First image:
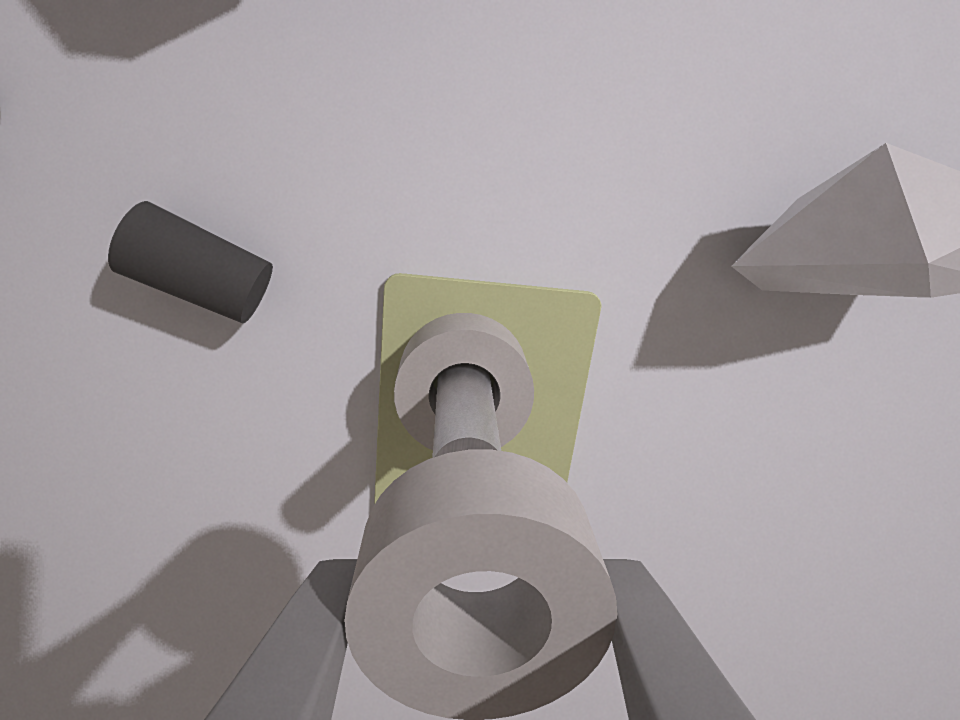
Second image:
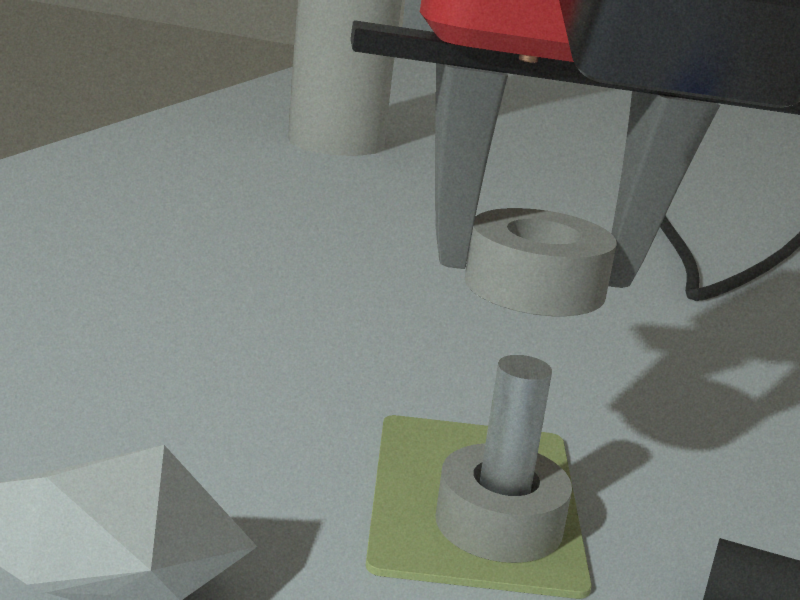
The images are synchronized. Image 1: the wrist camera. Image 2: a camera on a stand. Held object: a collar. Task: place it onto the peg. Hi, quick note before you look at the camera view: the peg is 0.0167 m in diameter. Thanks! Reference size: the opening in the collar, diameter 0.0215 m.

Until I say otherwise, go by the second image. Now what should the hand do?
It's lined up and straight, so push it straight on.
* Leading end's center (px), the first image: (477, 547)
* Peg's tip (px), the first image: (468, 469)
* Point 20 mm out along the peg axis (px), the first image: (470, 525)
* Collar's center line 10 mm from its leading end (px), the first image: (480, 588)
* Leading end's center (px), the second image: (534, 287)
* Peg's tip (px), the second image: (525, 366)
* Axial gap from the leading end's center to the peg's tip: 26.1 mm
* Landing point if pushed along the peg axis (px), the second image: (521, 366)
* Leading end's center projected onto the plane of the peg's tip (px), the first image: (472, 469)
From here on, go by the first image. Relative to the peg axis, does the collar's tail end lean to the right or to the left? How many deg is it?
0.1° left
